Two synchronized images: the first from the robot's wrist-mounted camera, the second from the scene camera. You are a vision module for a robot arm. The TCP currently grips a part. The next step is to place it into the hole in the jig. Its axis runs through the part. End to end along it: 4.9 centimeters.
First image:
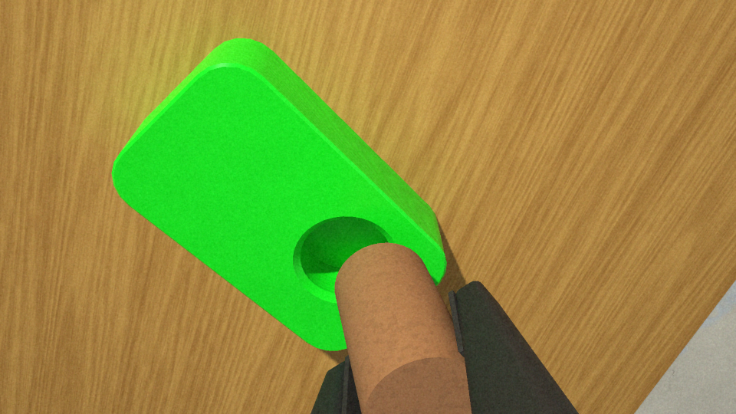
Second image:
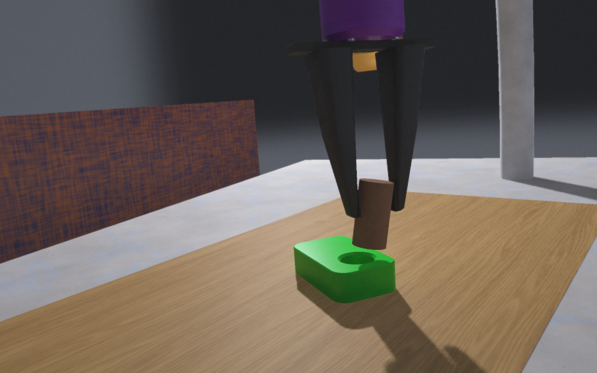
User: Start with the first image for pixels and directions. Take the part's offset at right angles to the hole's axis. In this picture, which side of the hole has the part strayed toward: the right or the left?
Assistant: It has strayed toward the right.
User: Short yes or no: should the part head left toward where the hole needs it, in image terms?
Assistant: Yes
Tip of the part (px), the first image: (382, 285)
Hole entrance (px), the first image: (346, 262)
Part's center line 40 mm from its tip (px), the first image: (416, 380)
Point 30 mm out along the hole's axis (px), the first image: (345, 332)
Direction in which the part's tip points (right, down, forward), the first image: [-0.17, -0.40, 0.90]
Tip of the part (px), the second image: (368, 245)
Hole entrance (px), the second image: (357, 257)
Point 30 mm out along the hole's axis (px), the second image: (355, 220)
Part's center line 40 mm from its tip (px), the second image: (375, 193)
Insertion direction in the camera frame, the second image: [0.07, 0.98, 0.18]
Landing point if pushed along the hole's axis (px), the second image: (369, 258)
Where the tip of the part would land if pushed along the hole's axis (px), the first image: (380, 263)
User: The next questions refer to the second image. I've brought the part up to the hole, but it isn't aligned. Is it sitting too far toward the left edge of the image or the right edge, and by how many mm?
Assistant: The right edge, 9.4 mm
